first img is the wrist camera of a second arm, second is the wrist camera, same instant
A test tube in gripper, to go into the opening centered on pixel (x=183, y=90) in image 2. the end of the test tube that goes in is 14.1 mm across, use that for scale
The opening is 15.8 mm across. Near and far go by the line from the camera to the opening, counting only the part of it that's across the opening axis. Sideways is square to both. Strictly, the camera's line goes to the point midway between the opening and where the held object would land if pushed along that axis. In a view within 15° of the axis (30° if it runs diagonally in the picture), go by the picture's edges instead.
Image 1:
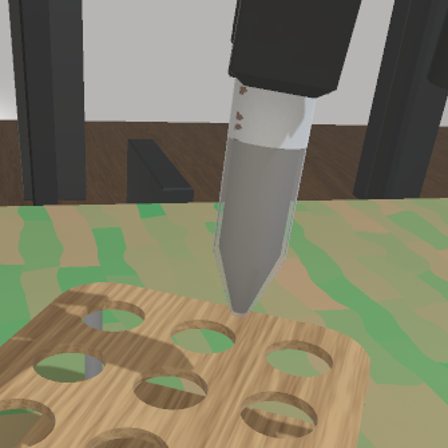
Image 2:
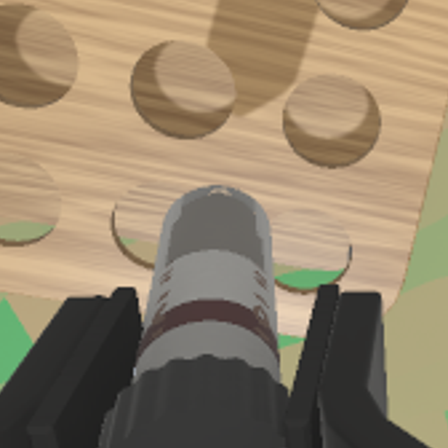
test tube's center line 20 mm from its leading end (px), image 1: (255, 216)
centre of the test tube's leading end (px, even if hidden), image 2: (219, 199)
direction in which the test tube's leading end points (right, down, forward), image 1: [-0.12, 0.86, 0.50]
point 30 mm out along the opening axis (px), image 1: (179, 252)
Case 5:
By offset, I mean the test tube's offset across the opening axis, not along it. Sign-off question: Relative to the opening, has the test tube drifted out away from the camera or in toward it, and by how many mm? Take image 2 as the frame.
Out away from the camera, 8.3 mm
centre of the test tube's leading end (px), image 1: (239, 314)
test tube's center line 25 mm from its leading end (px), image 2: (214, 274)
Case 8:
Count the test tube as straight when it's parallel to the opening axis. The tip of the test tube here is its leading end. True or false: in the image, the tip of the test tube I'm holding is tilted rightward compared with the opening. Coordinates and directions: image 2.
False
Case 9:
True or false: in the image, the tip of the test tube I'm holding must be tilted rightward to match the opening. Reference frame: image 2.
True
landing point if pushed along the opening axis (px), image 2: (230, 167)
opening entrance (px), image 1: (170, 387)
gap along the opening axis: 15.5 mm
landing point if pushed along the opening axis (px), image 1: (231, 377)
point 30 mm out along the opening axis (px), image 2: (147, 146)
